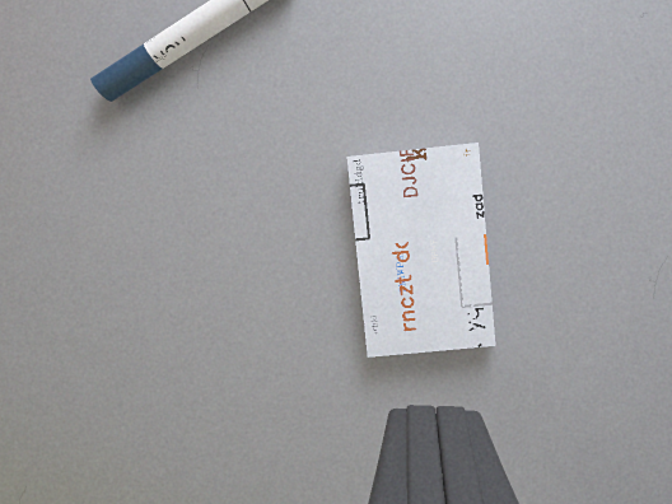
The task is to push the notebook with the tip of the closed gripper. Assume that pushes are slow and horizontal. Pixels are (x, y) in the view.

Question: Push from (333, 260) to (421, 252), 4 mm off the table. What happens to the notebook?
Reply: It slides along with almost no turn.
